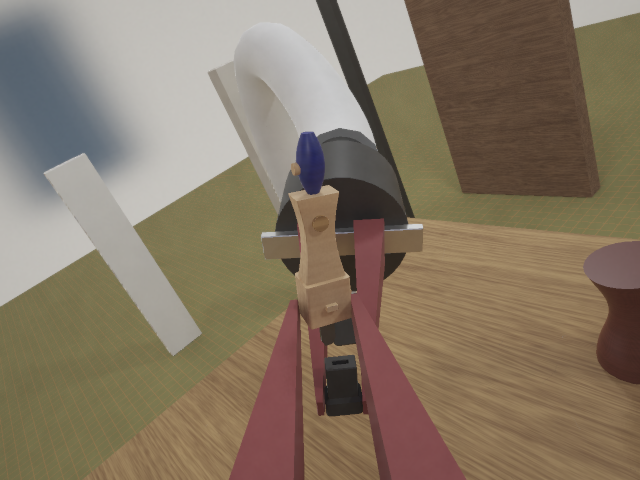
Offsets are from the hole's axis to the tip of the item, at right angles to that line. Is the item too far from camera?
Yes

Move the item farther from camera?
No

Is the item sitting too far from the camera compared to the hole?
Yes

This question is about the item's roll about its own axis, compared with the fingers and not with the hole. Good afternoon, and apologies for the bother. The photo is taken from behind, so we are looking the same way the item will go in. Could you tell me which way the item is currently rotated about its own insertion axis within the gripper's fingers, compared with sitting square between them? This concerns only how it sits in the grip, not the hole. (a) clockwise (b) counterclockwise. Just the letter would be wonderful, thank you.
b

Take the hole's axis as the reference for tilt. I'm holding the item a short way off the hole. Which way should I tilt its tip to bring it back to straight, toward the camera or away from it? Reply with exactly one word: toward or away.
away

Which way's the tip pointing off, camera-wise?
Toward the camera.

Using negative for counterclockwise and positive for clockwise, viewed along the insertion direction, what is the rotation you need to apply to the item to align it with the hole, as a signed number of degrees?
+18.6°

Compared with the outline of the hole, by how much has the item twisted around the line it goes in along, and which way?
Anticlockwise, 18.6°.

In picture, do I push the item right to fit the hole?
Yes
